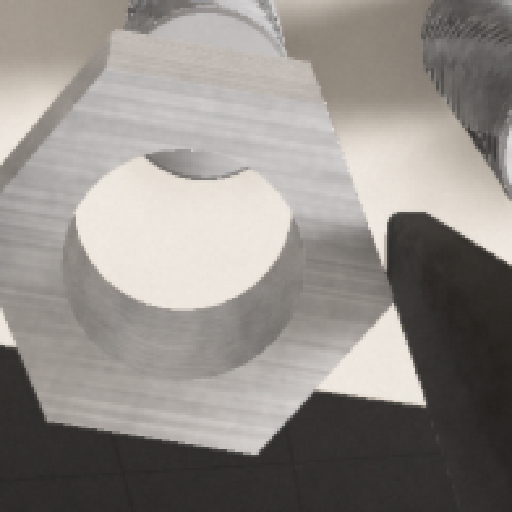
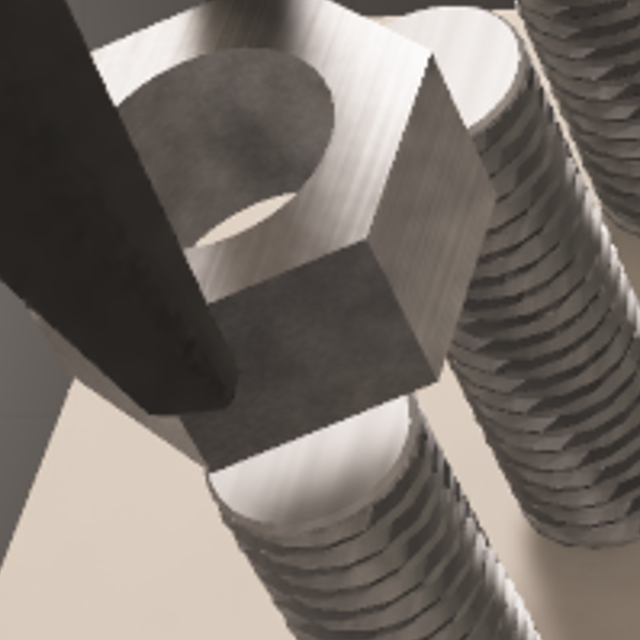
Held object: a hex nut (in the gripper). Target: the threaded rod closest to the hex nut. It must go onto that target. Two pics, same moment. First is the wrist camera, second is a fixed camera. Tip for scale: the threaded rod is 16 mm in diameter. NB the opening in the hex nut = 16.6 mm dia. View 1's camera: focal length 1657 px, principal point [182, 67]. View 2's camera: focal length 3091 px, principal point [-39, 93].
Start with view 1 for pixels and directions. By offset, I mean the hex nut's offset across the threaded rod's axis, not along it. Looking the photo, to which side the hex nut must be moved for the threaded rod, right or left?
Right
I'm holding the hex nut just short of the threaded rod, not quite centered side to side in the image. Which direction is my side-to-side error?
Leftward.
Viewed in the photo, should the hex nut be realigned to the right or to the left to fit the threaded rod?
Right
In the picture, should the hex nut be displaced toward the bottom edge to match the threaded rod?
No
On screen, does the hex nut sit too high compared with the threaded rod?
No
